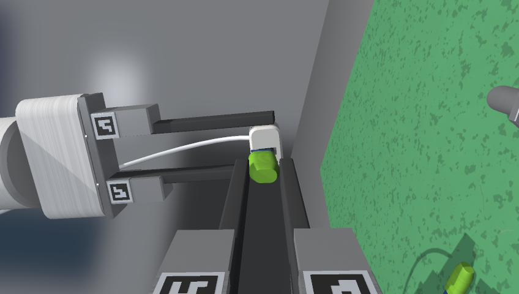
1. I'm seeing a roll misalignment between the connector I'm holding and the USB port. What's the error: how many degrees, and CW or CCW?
5° CW
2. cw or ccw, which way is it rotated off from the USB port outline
cw
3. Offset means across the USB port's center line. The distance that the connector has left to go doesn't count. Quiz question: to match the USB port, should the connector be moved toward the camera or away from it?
Away from it
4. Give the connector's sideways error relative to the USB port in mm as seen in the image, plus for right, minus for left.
-3 mm
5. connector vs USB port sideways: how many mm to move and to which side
3 mm, right
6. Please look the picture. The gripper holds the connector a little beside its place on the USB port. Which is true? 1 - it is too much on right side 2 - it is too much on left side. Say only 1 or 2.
2
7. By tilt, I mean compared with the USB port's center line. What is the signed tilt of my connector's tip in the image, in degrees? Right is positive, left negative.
-2°
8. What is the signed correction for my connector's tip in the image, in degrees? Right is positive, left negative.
2°
